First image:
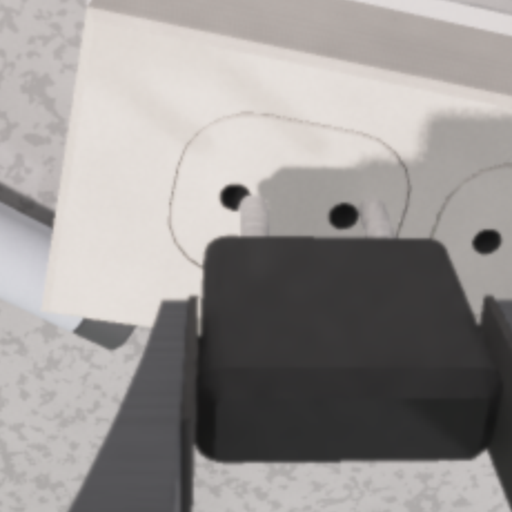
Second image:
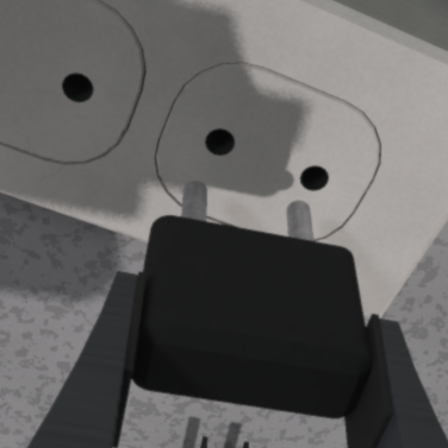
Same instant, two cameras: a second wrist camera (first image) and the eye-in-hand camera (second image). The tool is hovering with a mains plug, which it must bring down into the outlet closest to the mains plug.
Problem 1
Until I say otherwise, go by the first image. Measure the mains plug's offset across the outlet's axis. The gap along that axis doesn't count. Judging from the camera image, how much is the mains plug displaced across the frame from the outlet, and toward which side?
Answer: 4 mm toward the right
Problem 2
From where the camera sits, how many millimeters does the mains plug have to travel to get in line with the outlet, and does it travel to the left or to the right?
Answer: 4 mm, to the left
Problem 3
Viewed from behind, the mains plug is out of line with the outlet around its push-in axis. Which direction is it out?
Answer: Counterclockwise
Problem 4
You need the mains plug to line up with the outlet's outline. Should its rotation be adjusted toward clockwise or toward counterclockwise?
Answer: It should be adjusted toward clockwise.
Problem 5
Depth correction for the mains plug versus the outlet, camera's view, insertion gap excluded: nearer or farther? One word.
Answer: farther
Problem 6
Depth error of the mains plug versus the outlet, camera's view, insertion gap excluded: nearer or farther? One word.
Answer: nearer
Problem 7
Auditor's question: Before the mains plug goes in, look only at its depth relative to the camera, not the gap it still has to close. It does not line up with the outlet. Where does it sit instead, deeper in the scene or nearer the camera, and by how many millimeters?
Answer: Nearer the camera, 4 mm
